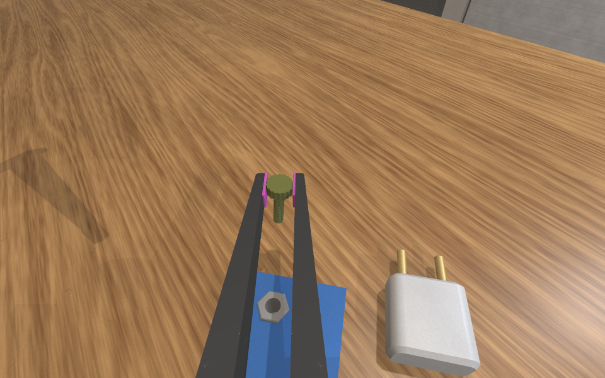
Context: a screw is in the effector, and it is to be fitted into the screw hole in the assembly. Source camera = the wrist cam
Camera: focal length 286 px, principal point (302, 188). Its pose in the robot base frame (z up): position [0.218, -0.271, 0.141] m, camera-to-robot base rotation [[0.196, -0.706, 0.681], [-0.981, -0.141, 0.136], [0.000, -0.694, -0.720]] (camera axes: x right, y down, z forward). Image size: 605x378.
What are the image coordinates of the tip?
(278, 219)

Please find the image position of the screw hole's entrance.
(272, 305)

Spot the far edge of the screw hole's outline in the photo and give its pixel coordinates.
(272, 298)

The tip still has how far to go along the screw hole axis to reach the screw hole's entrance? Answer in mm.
2 mm

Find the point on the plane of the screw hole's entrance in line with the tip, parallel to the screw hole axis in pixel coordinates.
(278, 222)

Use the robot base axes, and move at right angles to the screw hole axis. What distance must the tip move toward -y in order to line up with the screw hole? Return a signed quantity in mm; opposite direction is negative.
8

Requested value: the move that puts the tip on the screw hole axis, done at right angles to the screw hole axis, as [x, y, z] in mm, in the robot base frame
[-40.6, -8.4, 0.0]

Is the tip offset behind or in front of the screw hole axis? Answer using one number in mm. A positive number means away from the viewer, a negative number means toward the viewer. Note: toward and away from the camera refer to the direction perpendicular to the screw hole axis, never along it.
41

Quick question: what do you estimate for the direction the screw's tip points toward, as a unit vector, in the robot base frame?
[-0.02, 0.09, -1.00]

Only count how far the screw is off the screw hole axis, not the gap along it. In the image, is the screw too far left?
No

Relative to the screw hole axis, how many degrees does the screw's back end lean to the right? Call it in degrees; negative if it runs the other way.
5

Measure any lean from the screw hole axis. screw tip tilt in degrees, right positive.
-5
